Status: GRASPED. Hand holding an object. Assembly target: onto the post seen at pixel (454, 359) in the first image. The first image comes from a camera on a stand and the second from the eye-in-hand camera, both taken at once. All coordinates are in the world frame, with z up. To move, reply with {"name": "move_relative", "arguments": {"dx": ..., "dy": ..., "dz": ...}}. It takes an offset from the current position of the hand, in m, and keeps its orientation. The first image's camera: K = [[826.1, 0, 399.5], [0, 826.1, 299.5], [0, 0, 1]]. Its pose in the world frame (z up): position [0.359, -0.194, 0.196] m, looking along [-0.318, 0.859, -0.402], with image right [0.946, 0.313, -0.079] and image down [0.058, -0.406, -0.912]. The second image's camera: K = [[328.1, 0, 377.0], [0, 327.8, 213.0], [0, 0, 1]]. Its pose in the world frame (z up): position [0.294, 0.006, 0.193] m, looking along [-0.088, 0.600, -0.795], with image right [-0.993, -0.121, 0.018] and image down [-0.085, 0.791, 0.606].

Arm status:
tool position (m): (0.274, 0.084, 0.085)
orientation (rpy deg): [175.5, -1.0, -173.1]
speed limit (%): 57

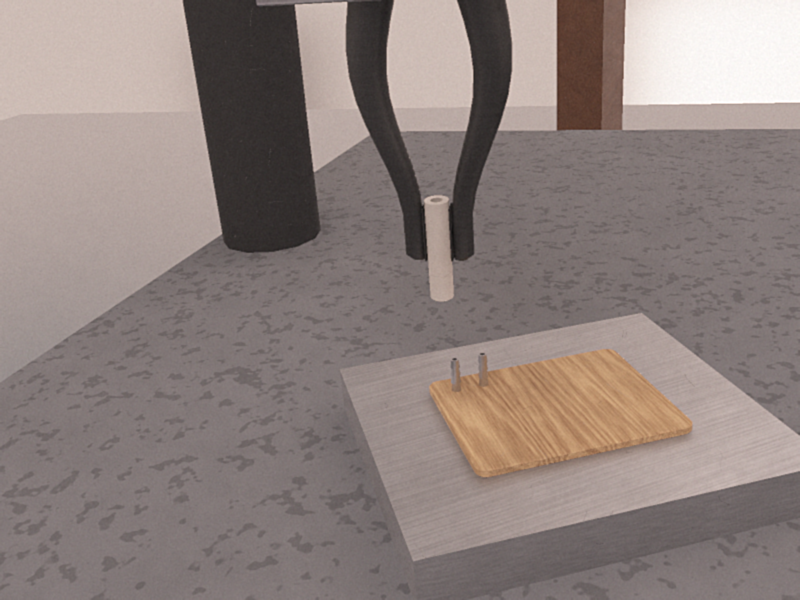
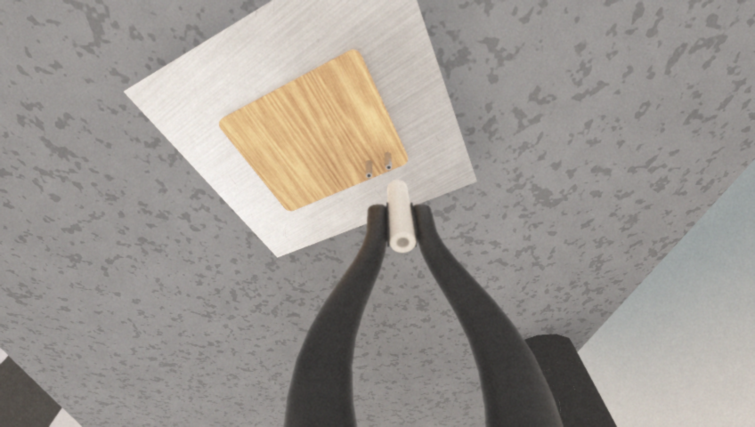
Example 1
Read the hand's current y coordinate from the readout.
0.084
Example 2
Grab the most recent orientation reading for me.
[175.5, -1.0, -173.1]
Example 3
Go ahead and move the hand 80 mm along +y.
{"name": "move_relative", "arguments": {"dx": 0.000, "dy": 0.080, "dz": 0.000}}
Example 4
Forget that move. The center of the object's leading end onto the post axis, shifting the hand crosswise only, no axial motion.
{"name": "move_relative", "arguments": {"dx": 0.001, "dy": 0.007, "dz": 0.000}}
